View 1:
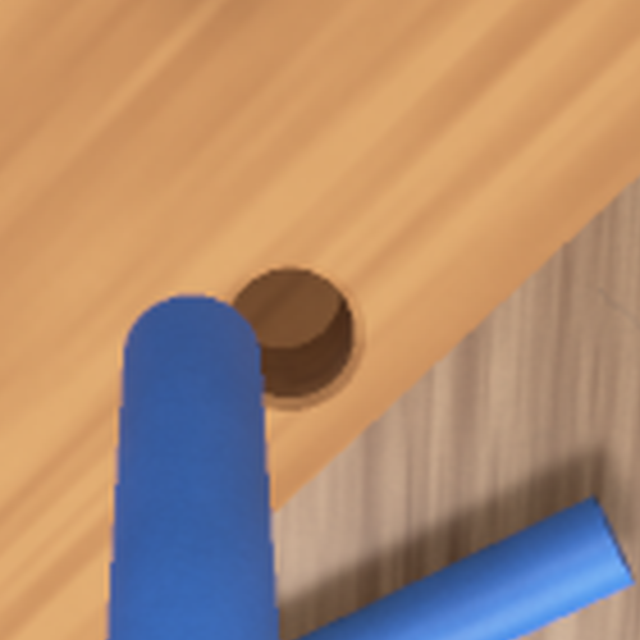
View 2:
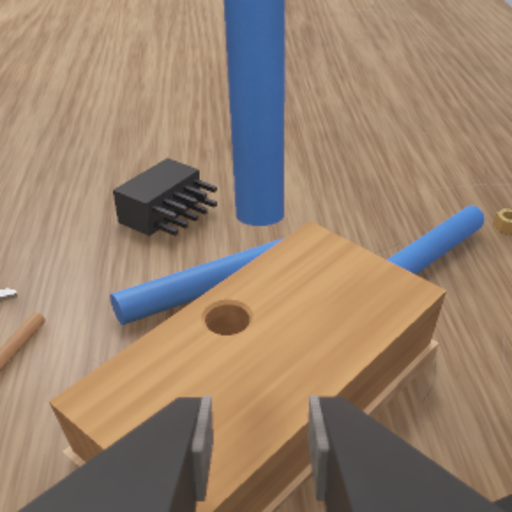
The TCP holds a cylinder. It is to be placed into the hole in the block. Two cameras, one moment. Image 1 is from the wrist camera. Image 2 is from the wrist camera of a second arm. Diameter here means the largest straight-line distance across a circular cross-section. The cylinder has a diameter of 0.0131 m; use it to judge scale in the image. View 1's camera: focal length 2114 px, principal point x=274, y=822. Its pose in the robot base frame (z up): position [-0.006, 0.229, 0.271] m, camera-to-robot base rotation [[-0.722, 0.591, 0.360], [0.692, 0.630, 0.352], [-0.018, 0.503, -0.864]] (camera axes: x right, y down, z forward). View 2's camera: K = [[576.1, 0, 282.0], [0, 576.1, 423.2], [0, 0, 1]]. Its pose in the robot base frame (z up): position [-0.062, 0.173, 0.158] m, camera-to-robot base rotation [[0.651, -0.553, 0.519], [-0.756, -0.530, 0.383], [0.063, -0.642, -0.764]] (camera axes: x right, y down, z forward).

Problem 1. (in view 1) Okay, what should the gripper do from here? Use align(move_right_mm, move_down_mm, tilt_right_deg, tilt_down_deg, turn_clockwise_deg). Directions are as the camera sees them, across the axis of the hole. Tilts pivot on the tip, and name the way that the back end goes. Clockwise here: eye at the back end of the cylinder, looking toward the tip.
align(11.2, 9.2, 0, -9, 0)
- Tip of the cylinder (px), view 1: x=191, y=360
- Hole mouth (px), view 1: x=289, y=336
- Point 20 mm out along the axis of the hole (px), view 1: x=297, y=383
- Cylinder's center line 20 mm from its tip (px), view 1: x=192, y=454
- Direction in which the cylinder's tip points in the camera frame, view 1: [-0.03, -0.59, 0.81]
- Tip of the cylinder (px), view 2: x=260, y=215
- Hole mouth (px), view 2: x=227, y=316
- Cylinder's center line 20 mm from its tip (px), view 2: x=257, y=136
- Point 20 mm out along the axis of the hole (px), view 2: x=223, y=268
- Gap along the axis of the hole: 44.3 mm
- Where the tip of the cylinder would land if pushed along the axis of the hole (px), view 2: x=262, y=334
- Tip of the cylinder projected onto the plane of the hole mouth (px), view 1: x=191, y=257
